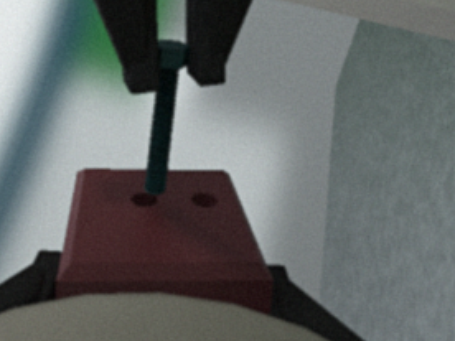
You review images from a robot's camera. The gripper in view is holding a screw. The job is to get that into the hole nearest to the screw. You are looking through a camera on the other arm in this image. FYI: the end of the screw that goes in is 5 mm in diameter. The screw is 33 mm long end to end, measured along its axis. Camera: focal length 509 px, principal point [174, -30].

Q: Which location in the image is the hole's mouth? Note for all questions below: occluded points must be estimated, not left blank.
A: [144, 199]
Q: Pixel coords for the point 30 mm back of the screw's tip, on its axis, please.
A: [169, 59]
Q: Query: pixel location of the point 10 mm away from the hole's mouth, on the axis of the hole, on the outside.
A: [147, 156]
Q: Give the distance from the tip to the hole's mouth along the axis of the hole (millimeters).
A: 2.7 mm
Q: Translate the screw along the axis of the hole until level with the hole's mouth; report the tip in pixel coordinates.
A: [154, 201]
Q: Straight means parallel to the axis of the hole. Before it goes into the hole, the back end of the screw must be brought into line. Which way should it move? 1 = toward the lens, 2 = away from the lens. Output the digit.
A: 2
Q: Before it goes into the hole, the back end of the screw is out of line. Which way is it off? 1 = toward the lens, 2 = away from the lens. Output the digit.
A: 1
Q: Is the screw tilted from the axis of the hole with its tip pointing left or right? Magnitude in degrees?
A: Left, 3 deg
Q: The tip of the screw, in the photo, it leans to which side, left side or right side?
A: left
